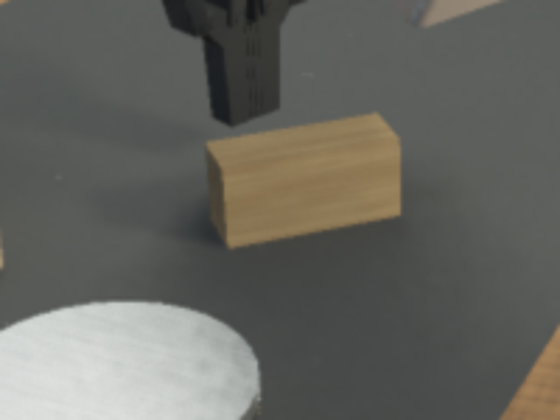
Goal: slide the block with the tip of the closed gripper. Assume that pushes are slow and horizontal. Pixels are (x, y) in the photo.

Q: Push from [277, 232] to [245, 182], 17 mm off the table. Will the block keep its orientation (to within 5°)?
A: No
